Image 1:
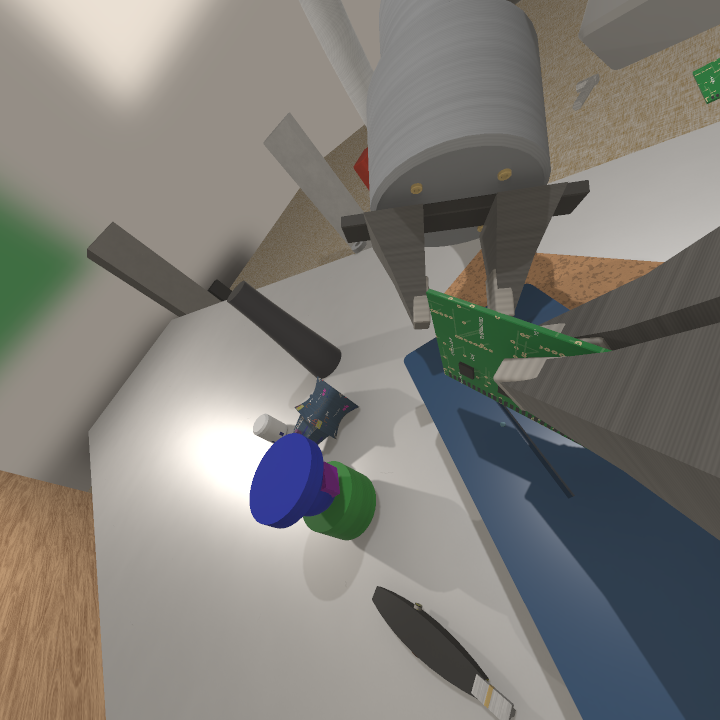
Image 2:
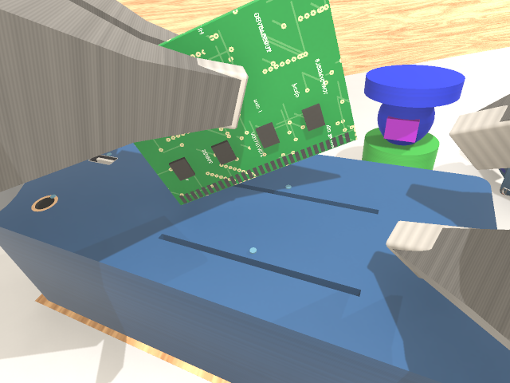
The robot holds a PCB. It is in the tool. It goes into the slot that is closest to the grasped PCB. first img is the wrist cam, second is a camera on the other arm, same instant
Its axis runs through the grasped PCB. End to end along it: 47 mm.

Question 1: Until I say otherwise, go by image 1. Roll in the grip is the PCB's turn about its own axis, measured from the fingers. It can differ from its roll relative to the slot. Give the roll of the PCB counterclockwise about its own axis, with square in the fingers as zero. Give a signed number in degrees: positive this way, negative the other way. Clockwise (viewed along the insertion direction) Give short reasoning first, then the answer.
Across its leading end, its midline runs from [448, 374] to [627, 467]
Square in the fingers, that would run from [444, 379] to [632, 459]
So it's rolled about 6° clockwise
Answer: -6

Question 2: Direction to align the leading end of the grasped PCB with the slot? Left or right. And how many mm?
4.0 mm left

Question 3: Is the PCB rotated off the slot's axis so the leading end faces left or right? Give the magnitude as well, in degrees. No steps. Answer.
12° left

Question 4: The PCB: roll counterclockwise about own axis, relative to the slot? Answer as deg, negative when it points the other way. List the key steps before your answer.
Across its leading end, its midline runs from [448, 374] to [627, 467]
Matched to the slot, that would run from [477, 351] to [587, 500]
So it's rolled about 30° counterclockwise
Answer: 30

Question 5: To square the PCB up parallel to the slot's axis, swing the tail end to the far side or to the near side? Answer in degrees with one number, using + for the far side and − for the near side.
10

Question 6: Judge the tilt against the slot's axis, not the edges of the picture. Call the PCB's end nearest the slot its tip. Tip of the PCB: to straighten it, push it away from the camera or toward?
Toward

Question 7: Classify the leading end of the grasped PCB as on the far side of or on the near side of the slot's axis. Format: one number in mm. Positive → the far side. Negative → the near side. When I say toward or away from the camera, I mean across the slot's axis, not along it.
-4.4

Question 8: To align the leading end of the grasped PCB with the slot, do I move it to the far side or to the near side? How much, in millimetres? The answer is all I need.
4.4 mm to the far side

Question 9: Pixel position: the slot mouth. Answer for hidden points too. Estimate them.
[512, 419]

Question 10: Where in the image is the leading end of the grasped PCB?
[523, 413]

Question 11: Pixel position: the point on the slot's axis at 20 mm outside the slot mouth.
[499, 391]

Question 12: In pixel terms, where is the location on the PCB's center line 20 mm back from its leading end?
[529, 385]

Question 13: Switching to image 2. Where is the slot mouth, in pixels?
[284, 194]

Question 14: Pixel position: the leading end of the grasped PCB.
[264, 172]

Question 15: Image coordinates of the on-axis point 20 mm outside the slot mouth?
[281, 143]

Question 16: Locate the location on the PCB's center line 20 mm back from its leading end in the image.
[241, 122]

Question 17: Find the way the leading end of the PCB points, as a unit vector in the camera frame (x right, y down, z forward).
[0.36, 0.68, 0.64]

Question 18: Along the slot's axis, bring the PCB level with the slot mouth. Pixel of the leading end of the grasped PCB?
[267, 196]

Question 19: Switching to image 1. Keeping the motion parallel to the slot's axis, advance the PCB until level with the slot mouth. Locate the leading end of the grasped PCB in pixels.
[528, 426]

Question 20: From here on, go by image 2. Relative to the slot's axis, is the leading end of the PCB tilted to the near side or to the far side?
Far side
